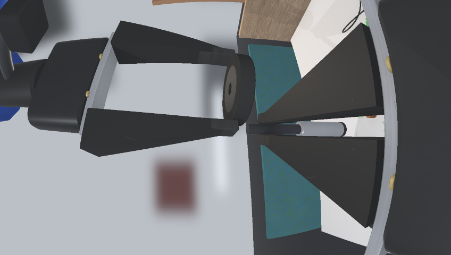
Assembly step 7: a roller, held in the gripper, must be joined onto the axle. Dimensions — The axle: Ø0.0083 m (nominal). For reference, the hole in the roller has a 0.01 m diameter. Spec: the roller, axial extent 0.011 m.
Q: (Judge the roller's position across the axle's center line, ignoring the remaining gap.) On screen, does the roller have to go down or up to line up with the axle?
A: Down
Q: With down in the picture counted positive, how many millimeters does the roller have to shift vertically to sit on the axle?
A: 29.9 mm
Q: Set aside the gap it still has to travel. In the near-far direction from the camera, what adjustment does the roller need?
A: Move it nearer the camera.
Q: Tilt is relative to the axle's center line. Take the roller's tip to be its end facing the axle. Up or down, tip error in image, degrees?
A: Down 3°
